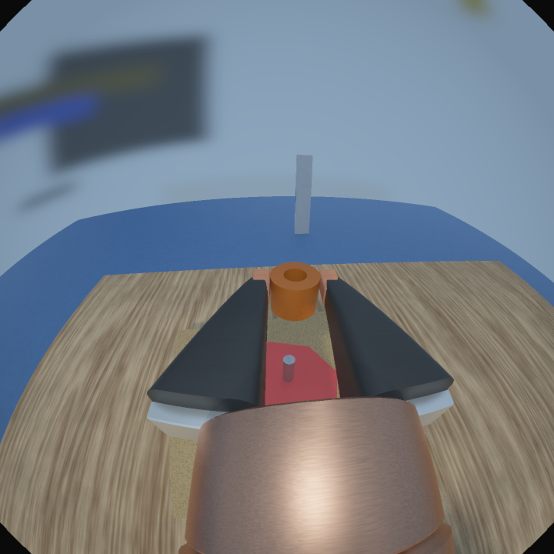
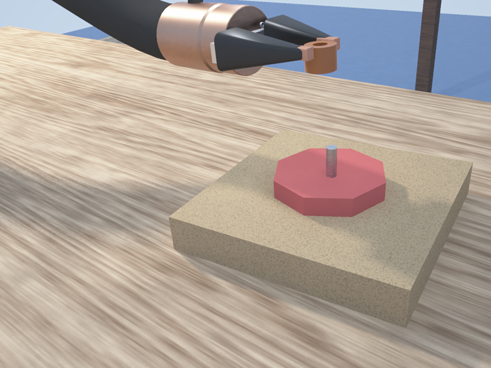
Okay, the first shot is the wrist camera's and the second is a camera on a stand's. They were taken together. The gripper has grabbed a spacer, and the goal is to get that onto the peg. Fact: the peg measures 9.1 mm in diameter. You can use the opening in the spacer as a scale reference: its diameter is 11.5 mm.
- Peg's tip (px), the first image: [289, 359]
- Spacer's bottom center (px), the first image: [293, 305]
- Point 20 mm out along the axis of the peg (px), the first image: [290, 342]
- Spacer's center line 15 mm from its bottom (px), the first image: [294, 282]
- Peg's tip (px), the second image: [331, 147]
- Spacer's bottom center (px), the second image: [321, 70]
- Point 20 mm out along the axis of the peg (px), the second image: [332, 124]
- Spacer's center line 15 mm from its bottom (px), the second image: [320, 50]
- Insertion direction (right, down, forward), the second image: [0.07, 0.87, 0.48]
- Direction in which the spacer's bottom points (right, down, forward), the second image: [0.10, 0.89, 0.45]
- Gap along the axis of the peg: 62 mm
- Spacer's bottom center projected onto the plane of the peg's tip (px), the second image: [320, 143]
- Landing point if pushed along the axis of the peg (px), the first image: [289, 371]

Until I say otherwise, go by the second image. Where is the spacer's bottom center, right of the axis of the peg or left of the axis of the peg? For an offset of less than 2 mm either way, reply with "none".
Left

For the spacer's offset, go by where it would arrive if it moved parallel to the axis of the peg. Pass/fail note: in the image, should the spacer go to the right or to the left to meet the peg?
To the right

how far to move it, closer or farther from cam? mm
closer, 7 mm

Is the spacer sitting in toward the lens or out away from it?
out

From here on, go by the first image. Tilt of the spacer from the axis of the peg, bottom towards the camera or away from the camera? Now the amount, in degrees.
Away, 3°

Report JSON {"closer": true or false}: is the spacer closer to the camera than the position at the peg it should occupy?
{"closer": true}

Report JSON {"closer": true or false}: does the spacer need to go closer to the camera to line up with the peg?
{"closer": false}
